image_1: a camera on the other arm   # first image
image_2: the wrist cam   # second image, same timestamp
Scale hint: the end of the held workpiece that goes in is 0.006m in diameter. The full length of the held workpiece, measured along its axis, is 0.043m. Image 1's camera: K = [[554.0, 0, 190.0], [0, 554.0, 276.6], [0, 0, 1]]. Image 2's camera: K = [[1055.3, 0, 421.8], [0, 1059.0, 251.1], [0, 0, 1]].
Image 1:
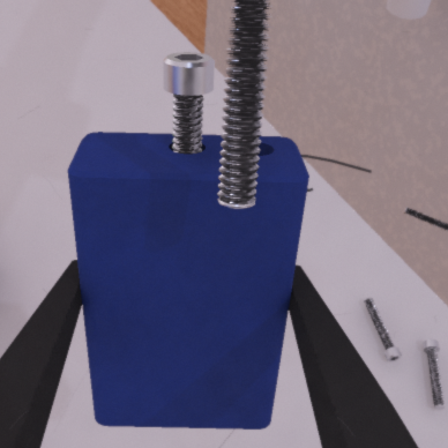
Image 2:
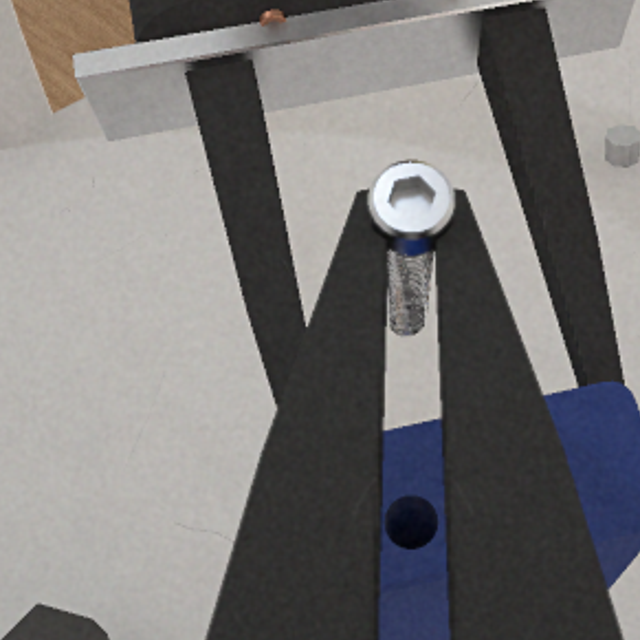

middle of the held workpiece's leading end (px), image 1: (236, 202)
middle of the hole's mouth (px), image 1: (255, 148)
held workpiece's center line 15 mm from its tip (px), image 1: (243, 101)
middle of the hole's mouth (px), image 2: (411, 522)
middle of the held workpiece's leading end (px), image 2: (406, 318)
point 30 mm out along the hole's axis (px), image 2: (410, 453)
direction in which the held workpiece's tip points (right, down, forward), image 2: [-0.03, 0.36, 0.93]
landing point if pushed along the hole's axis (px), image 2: (406, 324)
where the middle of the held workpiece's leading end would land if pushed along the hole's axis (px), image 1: (235, 216)

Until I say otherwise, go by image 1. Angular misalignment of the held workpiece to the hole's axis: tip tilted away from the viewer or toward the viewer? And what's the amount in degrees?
7.4° toward

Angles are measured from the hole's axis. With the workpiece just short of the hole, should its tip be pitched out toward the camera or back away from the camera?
Back away from the camera

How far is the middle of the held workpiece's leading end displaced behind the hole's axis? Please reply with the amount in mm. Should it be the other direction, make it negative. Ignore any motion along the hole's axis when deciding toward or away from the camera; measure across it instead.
-28.8

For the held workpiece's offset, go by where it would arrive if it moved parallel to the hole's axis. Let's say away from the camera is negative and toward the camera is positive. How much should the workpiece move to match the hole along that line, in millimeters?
-28.8 mm

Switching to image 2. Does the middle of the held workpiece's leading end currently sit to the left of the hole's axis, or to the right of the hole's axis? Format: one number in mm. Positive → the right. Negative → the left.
-0.2
